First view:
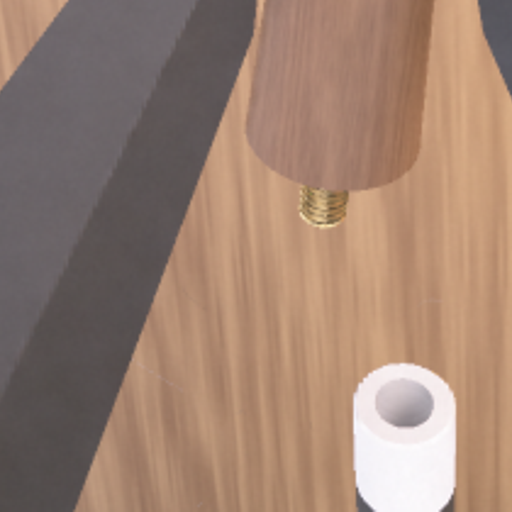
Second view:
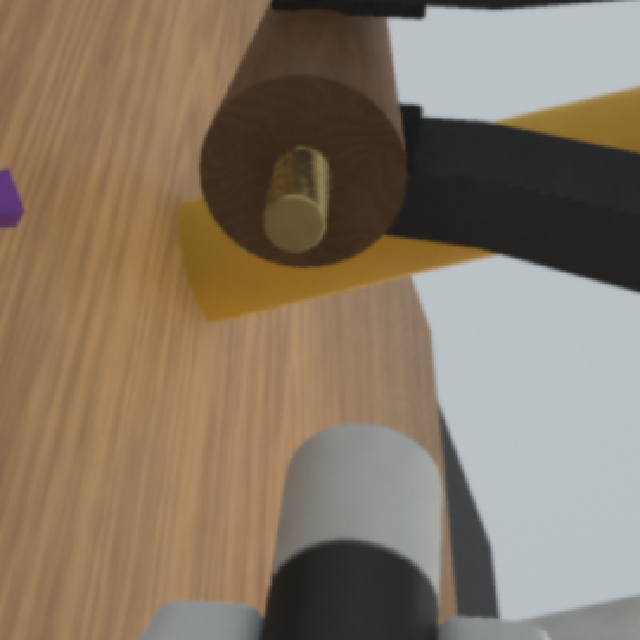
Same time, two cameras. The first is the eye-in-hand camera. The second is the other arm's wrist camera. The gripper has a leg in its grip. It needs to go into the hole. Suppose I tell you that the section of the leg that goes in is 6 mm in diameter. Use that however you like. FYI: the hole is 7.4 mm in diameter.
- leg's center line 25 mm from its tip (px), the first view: [344, 41]
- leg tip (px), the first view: [322, 212]
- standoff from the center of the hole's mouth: 23 mm
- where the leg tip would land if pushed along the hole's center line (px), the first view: [328, 349]
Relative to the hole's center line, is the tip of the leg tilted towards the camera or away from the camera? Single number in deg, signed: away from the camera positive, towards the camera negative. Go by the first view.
-2
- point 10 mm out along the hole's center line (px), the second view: [370, 403]
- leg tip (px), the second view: [294, 224]
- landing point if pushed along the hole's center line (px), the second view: [264, 380]
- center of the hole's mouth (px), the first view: [404, 402]
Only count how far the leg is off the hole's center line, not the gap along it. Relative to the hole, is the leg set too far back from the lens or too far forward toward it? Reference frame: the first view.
Too far back from the lens, 8 mm.
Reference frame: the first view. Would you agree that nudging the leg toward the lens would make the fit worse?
No
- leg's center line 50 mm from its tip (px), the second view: [322, 53]
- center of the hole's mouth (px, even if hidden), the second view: [363, 482]
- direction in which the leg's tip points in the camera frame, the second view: [-0.07, 0.31, -0.95]
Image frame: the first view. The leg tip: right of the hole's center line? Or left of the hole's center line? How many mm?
left, 9 mm
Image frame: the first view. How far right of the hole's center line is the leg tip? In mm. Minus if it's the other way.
-9
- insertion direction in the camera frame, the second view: [-0.10, 0.43, -0.90]
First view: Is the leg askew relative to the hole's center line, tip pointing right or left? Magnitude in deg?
left, 8°
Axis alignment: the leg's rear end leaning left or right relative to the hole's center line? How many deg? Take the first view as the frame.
right, 8°
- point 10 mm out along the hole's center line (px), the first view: [403, 343]
